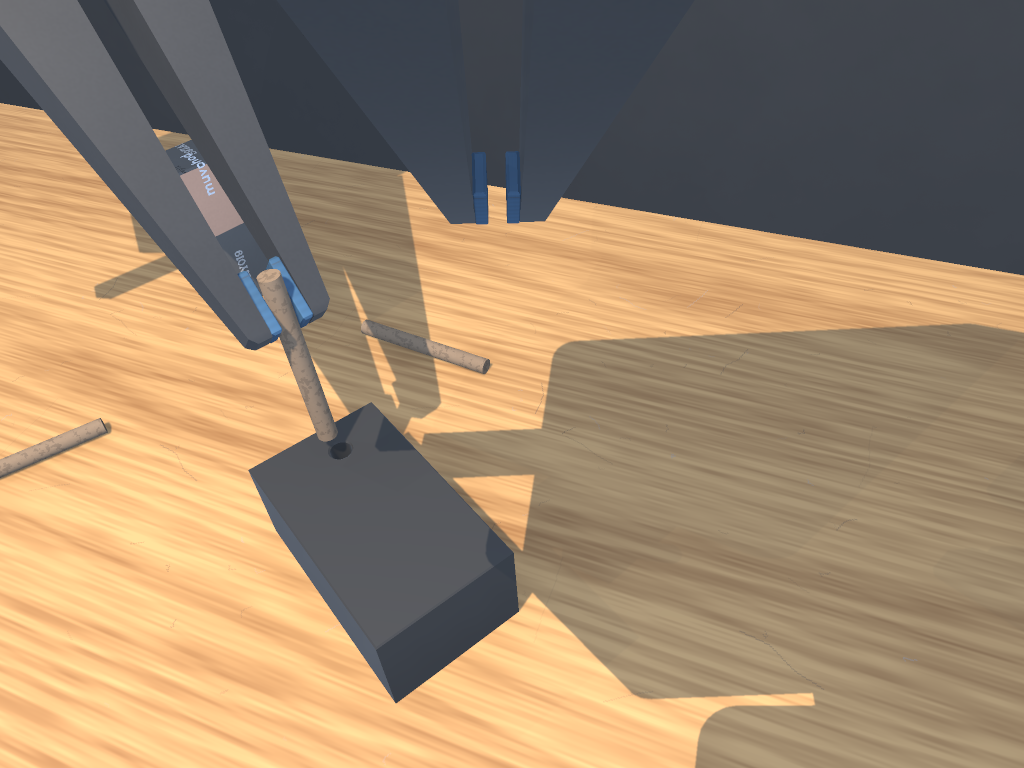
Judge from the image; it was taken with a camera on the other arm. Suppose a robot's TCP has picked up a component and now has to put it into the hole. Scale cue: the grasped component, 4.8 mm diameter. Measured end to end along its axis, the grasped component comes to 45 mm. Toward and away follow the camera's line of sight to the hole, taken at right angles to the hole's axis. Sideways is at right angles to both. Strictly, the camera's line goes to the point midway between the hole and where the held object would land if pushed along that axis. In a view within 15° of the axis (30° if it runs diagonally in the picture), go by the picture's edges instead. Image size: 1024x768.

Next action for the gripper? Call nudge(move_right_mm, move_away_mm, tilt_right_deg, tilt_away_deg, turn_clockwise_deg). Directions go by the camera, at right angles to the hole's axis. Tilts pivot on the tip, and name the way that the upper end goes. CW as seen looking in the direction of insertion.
nudge(1.7, -2.0, 2, -4, 0)

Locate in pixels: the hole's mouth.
(340, 449)

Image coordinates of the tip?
(327, 434)

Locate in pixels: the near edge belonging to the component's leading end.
(329, 440)

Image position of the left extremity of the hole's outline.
(329, 453)

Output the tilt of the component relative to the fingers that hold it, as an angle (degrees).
44°

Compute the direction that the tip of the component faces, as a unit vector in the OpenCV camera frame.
[0.10, 0.74, 0.67]

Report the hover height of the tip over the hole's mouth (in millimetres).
4.4 mm

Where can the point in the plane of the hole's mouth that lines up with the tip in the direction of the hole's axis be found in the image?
(331, 446)

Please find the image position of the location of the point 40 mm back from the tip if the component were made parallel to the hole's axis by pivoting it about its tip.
(284, 300)

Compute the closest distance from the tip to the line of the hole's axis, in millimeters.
2.6 mm
